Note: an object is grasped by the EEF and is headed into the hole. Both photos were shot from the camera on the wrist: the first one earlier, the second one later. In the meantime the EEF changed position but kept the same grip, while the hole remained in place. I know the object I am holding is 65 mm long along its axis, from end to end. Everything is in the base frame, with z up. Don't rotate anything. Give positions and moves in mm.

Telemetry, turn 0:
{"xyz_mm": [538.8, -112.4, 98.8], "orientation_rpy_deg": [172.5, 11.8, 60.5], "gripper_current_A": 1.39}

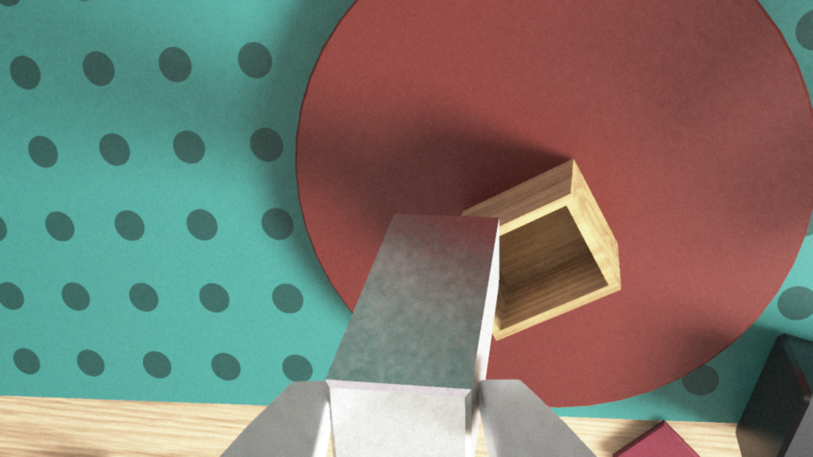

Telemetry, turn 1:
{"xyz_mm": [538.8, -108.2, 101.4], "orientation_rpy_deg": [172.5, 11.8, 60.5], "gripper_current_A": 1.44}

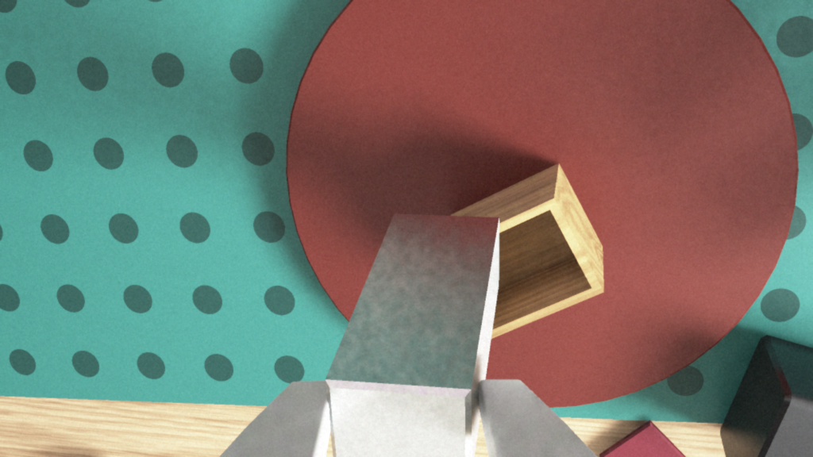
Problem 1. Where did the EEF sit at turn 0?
[538.8, -112.4, 98.8]
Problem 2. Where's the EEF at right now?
[538.8, -108.2, 101.4]
